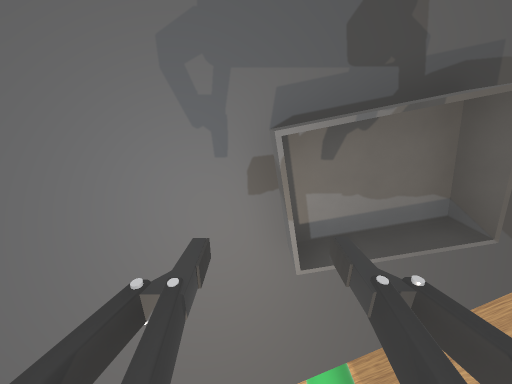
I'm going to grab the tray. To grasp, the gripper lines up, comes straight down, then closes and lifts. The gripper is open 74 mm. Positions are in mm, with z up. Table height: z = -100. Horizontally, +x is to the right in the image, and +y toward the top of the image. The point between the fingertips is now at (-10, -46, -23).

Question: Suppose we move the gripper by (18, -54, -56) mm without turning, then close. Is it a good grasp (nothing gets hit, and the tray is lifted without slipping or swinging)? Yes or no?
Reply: No

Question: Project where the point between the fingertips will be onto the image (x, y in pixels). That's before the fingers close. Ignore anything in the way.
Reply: (283, 260)

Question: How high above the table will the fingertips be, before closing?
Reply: 21 mm

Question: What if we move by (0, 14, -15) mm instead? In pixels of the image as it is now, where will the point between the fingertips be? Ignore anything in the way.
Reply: (269, 216)

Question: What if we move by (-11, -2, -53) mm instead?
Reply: (252, 213)

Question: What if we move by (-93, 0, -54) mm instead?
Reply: (158, 211)

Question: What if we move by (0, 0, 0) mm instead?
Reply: (270, 246)

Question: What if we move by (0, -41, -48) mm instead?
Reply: (265, 253)

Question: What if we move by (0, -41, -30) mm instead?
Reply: (266, 268)
